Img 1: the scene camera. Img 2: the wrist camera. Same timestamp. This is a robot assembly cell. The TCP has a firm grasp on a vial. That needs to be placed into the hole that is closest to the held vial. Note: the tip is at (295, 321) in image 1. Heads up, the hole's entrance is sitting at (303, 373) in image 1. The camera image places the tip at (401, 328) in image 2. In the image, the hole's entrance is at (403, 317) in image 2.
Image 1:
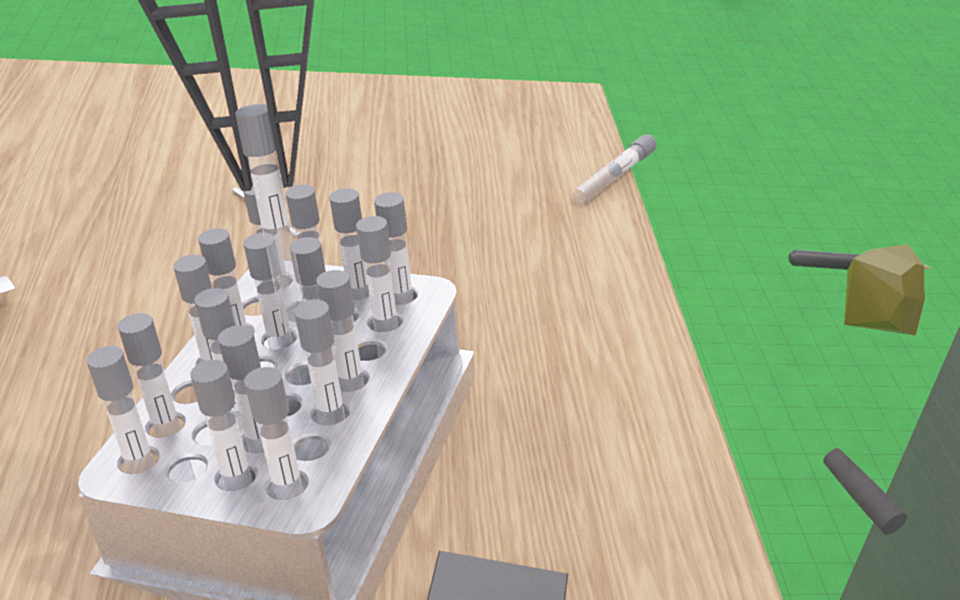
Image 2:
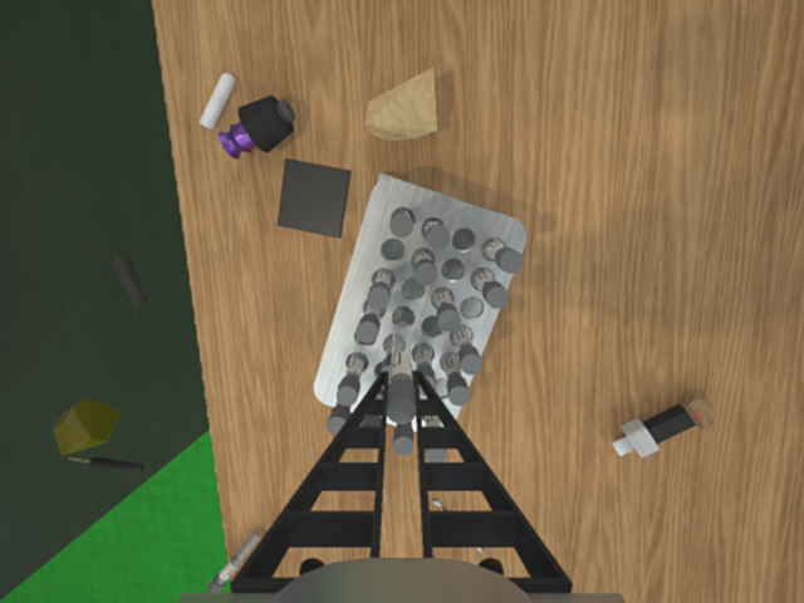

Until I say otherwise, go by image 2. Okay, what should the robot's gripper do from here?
Swing the vial's tail end 4.4° to the near side, pivoting on its tip. Shift the vial 1.4 mm to the far side. Then push it straight in.
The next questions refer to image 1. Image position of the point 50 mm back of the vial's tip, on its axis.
(270, 196)
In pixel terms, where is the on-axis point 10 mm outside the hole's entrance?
(299, 352)
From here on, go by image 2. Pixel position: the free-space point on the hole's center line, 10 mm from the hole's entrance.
(403, 322)
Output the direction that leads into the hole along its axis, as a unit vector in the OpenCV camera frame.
[0.02, -0.24, 0.97]
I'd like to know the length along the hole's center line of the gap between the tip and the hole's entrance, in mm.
24.9 mm
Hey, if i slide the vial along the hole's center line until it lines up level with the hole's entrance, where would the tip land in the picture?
(402, 315)
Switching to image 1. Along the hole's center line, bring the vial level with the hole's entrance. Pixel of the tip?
(305, 375)
